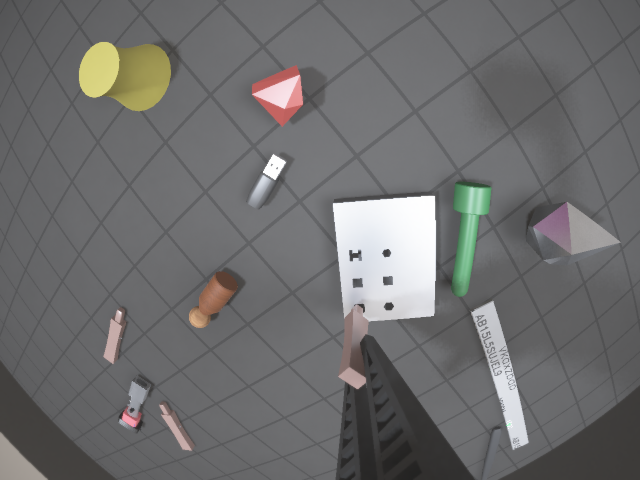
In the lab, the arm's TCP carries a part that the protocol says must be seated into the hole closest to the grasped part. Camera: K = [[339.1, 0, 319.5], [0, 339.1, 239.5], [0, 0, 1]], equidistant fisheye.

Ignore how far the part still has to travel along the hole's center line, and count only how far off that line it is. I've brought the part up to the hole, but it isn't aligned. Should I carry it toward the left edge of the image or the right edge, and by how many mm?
The right edge, 1 mm
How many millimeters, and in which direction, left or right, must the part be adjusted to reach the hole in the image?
1 mm, right
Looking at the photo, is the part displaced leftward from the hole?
Yes
